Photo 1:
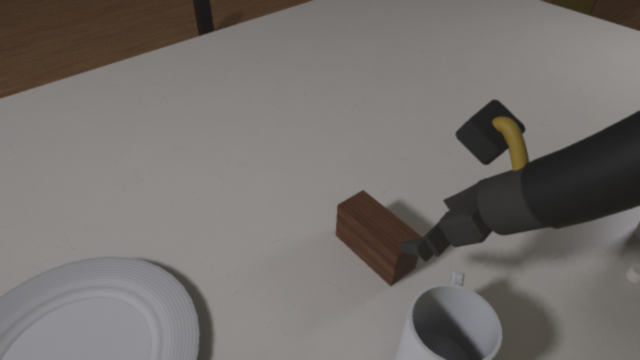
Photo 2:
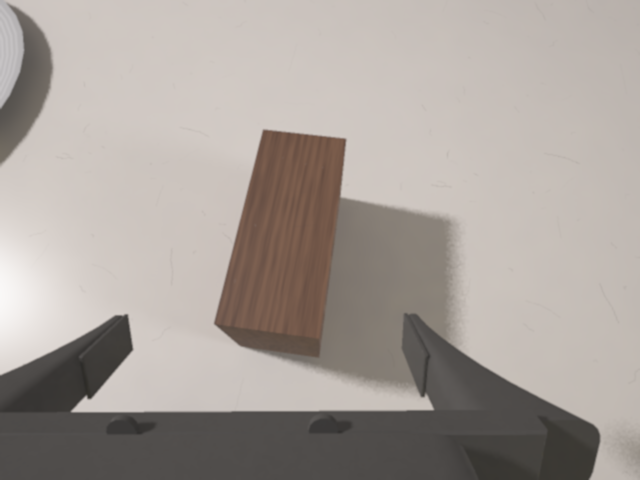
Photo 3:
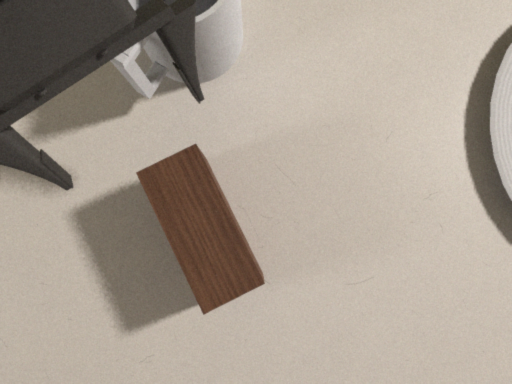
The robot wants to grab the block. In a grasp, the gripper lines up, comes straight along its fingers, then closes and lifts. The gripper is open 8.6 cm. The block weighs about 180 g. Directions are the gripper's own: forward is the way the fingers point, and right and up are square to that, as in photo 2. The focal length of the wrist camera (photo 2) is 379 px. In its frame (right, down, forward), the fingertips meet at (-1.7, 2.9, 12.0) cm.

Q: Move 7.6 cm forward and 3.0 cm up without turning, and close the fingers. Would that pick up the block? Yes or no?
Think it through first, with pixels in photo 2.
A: Open fingertips: (197, 198) and (373, 198)
Their height above the table: 6.2 cm
Way in: clear.
The fingers overlap it by 0.3 cm from their tips.
Width at the pads: 4.6 cm
Once gripped, the pads press on it about 10° from head-on.
Weight: about 180 g
Center of mass: (291, 245)
The pads can hold that.
Answer: Yes

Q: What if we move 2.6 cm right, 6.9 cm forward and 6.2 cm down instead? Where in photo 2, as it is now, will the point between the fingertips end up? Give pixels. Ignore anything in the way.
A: (336, 370)

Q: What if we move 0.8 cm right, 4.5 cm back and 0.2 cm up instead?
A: (277, 434)

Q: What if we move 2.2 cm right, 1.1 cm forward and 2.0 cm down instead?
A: (335, 366)

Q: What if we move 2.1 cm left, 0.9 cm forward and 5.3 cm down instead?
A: (219, 447)
